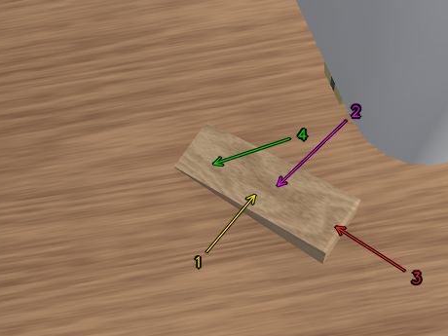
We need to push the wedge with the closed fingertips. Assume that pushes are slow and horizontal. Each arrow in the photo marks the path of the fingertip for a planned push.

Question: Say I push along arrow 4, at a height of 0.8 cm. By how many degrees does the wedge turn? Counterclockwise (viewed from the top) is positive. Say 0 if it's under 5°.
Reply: 25
